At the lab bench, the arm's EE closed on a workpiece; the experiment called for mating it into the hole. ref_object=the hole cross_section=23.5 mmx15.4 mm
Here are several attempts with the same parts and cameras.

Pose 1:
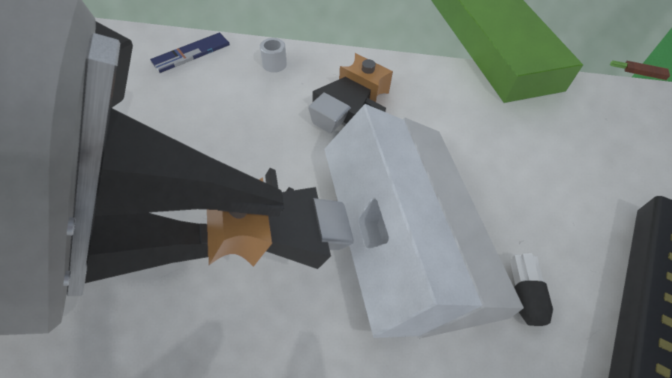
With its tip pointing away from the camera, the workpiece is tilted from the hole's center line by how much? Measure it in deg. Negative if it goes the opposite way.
-5.5
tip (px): (341, 229)
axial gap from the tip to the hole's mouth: 13 mm

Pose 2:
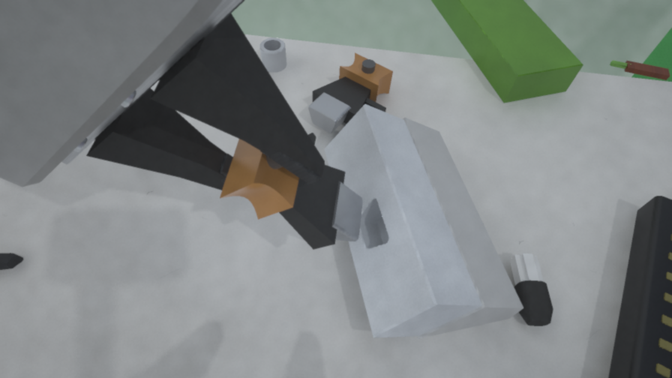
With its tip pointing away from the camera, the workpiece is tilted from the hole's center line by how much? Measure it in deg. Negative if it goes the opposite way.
4.4
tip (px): (349, 222)
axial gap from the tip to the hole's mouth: 13 mm

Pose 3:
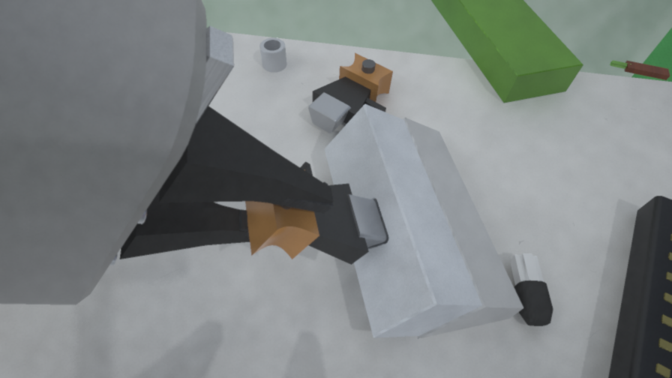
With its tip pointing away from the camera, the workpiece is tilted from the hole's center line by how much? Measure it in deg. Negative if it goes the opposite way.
0.3
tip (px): (371, 226)
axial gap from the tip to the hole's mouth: 0 mm

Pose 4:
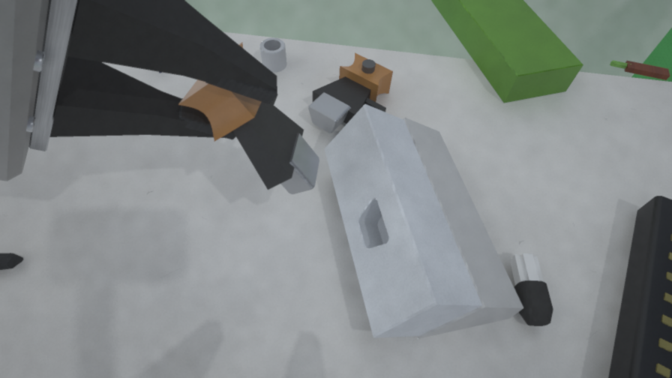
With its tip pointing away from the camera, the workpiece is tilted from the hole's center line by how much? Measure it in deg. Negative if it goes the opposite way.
2.2
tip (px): (305, 178)
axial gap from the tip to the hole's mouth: 34 mm

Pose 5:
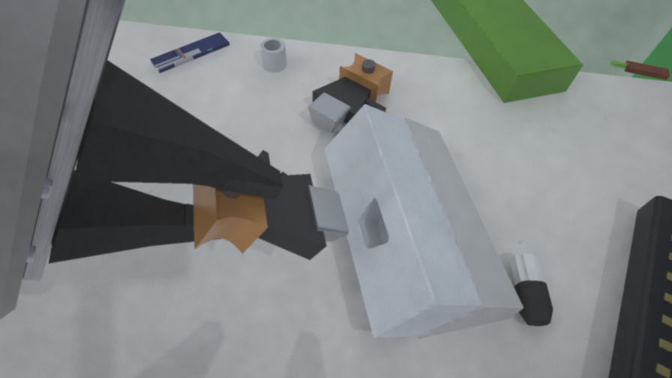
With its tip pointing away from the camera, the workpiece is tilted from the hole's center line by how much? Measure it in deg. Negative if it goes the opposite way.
0.0
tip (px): (334, 219)
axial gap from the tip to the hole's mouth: 22 mm
